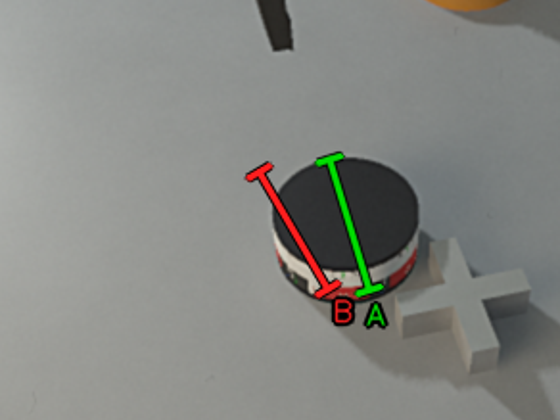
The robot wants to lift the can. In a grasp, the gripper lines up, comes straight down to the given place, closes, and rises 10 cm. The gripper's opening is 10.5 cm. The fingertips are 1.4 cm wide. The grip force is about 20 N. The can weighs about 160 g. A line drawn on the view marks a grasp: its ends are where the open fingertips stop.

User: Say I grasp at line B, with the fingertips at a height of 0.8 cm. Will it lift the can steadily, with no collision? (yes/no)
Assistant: no
